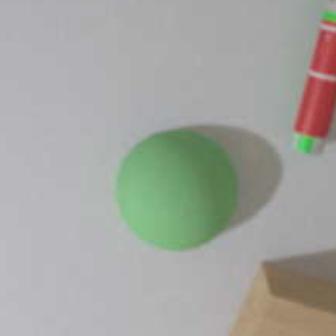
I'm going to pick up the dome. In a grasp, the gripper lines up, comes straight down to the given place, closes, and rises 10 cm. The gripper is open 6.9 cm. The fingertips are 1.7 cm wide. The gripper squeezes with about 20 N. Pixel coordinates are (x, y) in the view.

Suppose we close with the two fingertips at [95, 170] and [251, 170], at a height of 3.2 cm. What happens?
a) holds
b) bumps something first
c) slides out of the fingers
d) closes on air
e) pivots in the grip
d
